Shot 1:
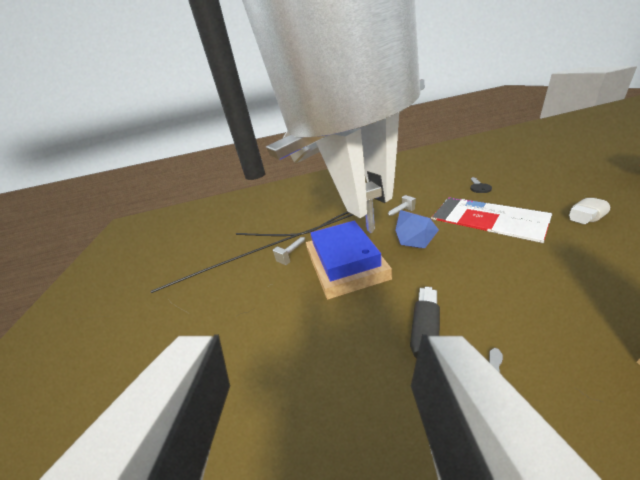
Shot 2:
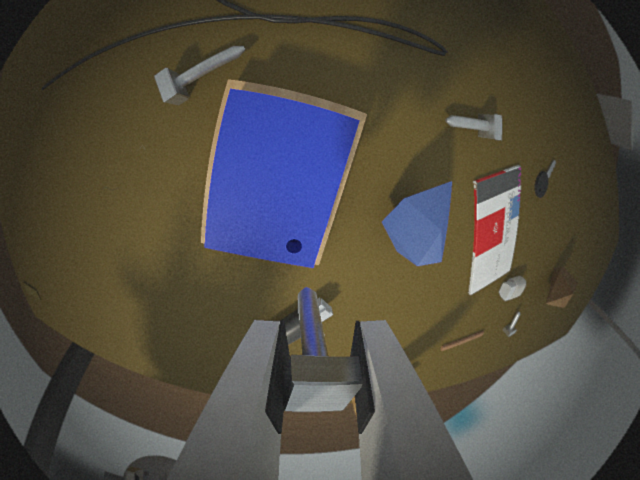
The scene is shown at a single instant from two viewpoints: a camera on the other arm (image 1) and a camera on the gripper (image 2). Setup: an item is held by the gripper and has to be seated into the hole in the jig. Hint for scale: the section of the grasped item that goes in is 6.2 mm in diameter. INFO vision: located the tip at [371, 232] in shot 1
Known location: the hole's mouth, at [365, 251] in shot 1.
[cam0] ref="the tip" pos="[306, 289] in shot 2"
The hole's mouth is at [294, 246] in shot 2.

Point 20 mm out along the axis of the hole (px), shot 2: [296, 275]
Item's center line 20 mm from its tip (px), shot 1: [369, 210]
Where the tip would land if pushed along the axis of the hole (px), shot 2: [301, 258]
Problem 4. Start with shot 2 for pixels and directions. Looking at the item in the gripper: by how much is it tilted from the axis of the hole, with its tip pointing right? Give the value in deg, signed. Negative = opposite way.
+1
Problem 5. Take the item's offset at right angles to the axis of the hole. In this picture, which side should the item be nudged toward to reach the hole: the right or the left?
It should be nudged toward the left.
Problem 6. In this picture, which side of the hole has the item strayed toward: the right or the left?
It has strayed toward the right.
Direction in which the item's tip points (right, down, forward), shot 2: [-0.13, -0.42, 0.90]
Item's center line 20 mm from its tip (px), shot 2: [312, 334]
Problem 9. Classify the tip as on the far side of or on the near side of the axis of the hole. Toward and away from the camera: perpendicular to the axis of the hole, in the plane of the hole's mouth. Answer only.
Far side
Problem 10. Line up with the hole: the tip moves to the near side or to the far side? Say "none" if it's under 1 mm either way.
Near side
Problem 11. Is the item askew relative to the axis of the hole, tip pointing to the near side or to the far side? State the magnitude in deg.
1° to the far side
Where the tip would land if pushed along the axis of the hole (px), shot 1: [372, 253]
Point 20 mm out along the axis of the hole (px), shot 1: [363, 231]
